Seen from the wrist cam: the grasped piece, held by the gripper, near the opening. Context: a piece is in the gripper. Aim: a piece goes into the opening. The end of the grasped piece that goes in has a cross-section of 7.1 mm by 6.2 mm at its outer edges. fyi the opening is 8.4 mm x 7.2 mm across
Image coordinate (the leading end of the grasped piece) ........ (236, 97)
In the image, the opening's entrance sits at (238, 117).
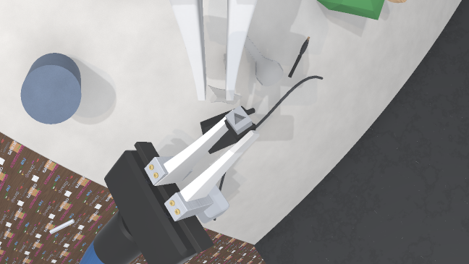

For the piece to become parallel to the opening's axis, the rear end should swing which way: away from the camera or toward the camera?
away
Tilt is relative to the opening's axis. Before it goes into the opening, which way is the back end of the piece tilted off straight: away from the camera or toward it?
The back end is tilted 17° toward the camera.
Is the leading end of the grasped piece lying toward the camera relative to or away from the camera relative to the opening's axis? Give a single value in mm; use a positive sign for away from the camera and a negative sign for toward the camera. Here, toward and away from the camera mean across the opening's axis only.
0
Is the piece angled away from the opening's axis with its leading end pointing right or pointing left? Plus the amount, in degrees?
right, 23°
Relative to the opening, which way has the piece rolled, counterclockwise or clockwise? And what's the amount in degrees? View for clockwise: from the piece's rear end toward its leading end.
clockwise, 2°
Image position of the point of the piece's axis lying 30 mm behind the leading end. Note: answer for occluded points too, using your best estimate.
(210, 93)
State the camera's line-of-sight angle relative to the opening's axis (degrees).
23°
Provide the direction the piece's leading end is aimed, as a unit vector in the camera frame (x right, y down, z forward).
[0.46, -0.06, 0.89]
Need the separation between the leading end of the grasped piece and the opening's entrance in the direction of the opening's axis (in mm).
28 mm
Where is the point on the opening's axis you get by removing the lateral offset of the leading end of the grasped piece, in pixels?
(233, 98)
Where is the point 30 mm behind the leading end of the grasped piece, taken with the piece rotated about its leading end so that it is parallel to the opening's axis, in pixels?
(229, 70)
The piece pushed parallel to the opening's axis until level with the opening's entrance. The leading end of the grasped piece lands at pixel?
(240, 117)
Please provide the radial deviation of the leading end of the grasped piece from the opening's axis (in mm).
2 mm
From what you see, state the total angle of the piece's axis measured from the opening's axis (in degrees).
28°
